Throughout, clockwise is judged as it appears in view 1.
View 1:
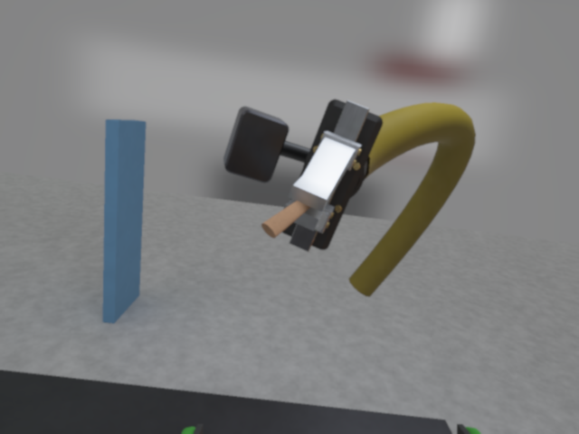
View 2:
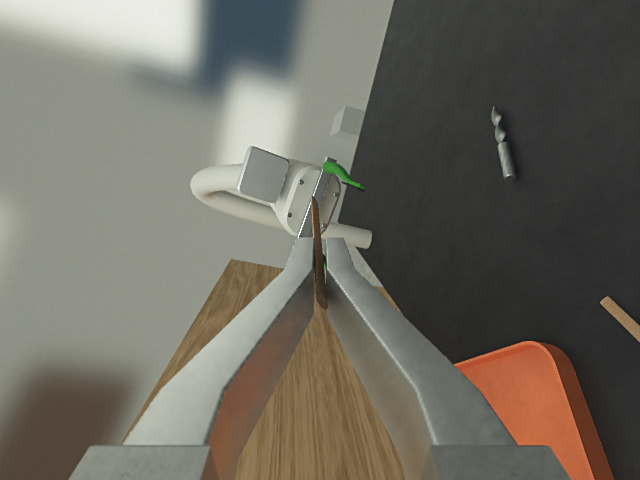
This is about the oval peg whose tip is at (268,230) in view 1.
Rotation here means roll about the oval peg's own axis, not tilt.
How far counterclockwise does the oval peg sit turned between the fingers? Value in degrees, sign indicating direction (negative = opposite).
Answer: -24
